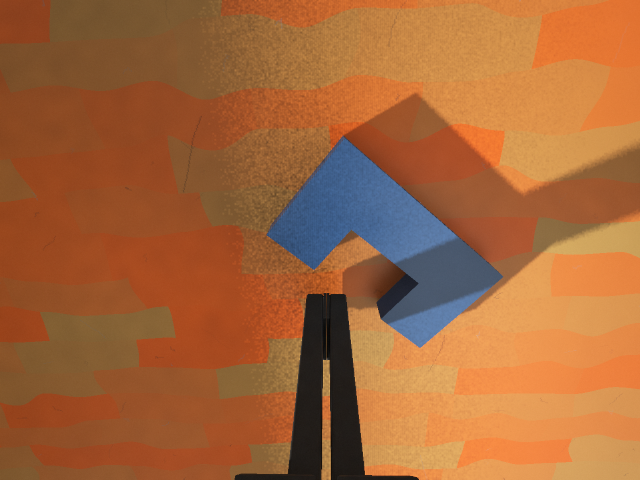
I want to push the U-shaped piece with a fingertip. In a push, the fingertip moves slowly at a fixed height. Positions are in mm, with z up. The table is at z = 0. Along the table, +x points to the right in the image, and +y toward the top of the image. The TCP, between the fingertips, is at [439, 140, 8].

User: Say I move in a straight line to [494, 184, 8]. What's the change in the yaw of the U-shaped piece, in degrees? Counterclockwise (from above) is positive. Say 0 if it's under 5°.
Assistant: 40

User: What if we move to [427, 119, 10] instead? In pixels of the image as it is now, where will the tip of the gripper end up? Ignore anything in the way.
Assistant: [300, 353]

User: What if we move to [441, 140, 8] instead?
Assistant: [332, 312]
